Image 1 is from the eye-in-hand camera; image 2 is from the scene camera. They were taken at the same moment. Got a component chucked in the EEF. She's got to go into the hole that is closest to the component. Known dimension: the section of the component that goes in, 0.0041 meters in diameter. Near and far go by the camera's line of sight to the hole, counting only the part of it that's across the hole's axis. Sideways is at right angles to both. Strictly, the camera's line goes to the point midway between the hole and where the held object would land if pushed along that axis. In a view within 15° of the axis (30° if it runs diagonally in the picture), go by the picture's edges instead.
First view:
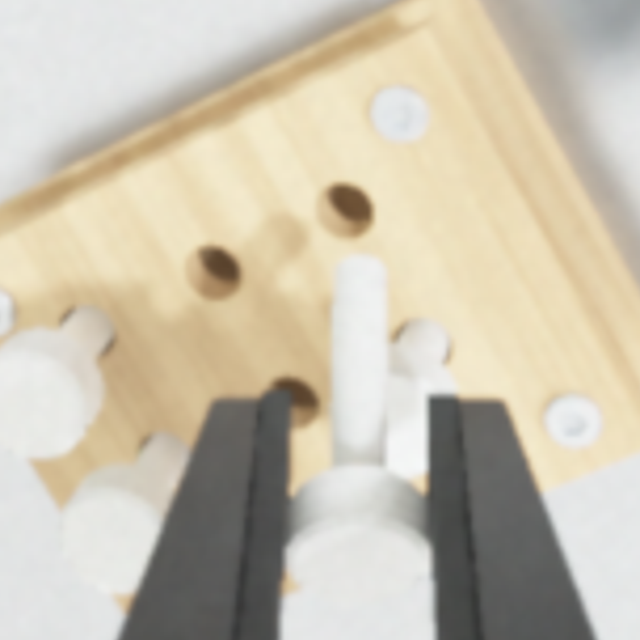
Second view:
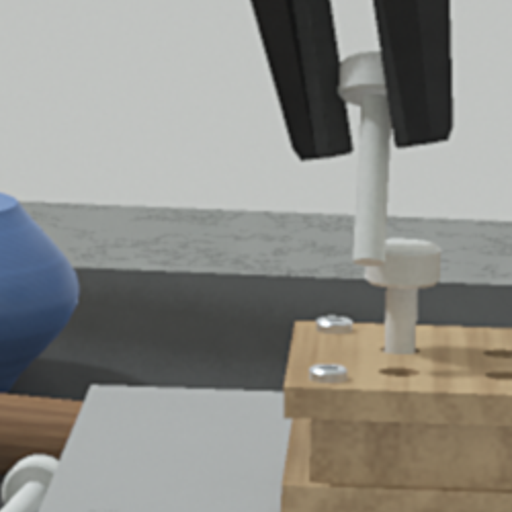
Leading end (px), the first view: (360, 273)
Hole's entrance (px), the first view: (345, 211)
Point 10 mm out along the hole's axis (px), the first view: (317, 258)
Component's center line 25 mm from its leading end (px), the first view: (358, 537)
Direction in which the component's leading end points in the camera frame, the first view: [-0.02, -0.62, 0.79]
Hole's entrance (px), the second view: (399, 372)
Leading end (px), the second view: (368, 262)
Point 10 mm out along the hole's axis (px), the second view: (401, 297)
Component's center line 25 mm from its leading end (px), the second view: (377, 79)
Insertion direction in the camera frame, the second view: [-0.04, 0.97, 0.22]
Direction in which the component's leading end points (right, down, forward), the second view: [-0.05, 0.98, -0.21]
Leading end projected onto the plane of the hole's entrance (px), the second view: (365, 368)
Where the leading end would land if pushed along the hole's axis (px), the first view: (396, 205)
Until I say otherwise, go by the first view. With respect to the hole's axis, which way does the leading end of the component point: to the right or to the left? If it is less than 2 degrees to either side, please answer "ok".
Left
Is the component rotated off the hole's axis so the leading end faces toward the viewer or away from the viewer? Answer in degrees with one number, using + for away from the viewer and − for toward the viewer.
-15
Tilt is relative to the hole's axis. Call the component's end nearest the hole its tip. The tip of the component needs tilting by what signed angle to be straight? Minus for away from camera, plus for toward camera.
-15°
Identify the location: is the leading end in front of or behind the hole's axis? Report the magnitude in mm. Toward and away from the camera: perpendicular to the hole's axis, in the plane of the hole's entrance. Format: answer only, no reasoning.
In front, 3 mm
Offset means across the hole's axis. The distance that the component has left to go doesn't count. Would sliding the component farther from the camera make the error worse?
No
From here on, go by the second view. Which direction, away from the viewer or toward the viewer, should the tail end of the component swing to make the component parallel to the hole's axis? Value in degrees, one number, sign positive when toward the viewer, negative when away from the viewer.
+25
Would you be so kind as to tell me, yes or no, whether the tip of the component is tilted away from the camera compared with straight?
No
